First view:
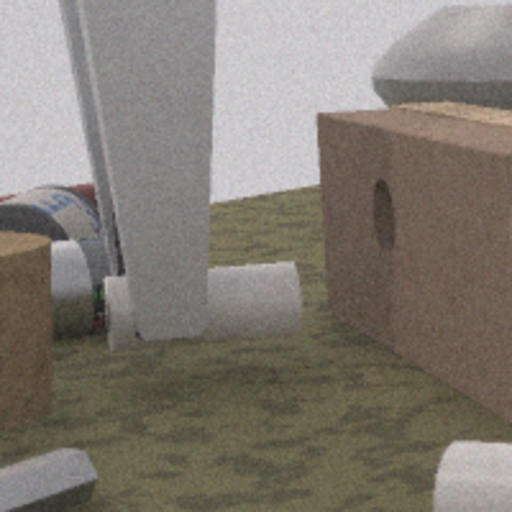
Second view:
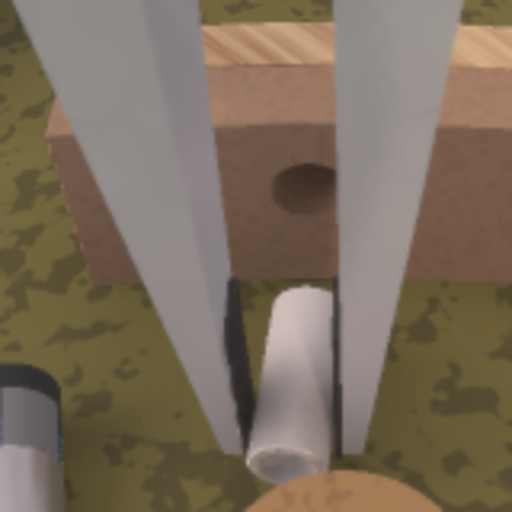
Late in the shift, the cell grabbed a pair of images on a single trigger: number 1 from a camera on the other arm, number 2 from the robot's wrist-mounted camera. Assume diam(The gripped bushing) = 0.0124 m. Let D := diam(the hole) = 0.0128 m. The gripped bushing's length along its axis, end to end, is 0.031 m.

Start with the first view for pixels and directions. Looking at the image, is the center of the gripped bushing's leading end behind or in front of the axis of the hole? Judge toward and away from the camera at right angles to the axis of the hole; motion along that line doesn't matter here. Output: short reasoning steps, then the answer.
The first view: leading end at x=295, y=298, hole at x=383, y=217
The second view: leading end at x=310, y=310, hole at x=309, y=190
Let g be the gap along the axis, d the offset away from the first view's camera, and s the offset downward in the first view
s ≈ 12.2 mm
In the first view it looks 15.9 mm out along the axis: 0.96 g + 0.28 d - 0.01 s = 15.9
In the second view it looks 1.0 mm across the axis (right is positive): -0.98 d + 0.22 s = 1.0
Solving: g = 16.2 mm, d = 1.7 mm
So: behind
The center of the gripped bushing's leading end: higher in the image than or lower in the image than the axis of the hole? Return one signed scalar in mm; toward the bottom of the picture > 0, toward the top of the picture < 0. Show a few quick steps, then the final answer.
Leading end at x=295, y=298, hole at x=383, y=217
Gap along the axis ≈ 16.1 mm
Pushed straight in, it lands at x=388, y=288
Its miss has a component of 71.8 px toward the bottom of the picture
Scale that way ≈ 5.88 px/mm
Offset = 71.8 / 5.88 = 12.2 mm
So: 12.2
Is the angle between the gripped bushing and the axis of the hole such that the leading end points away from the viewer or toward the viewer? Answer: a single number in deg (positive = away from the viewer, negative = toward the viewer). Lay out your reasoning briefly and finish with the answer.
If it were straight, the gripped bushing would be seen about 77° from end-on
It's seen about 82° from end-on
Its back end leans 82 - 77 = 5° away from the viewer, so its leading end points toward the viewer
So: -5
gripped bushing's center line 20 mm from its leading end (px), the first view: x=174, y=309
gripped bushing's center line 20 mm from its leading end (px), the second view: x=295, y=409
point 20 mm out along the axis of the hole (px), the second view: x=305, y=280
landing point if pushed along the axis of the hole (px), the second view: x=313, y=239
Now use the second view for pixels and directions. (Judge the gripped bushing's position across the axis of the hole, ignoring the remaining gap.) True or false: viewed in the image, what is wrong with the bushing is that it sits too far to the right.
True
